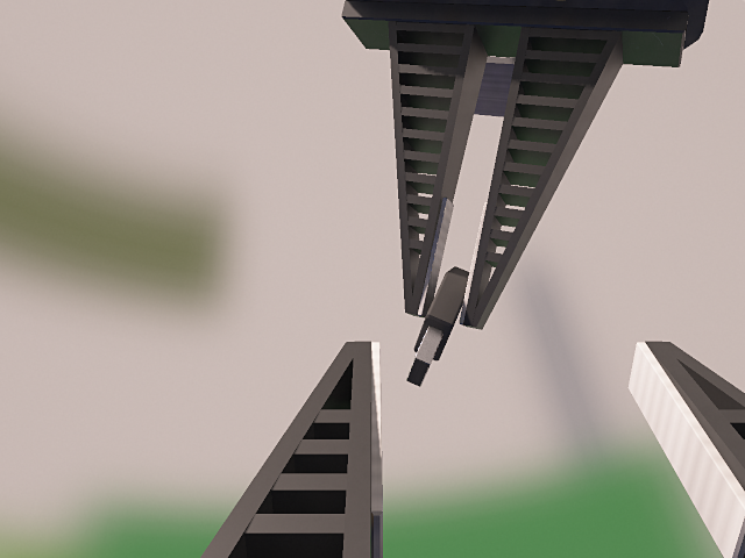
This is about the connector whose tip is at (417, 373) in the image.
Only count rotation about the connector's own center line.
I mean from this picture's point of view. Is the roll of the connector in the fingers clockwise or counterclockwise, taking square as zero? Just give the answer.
clockwise
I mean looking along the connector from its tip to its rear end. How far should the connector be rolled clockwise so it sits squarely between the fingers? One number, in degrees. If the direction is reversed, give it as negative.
-19
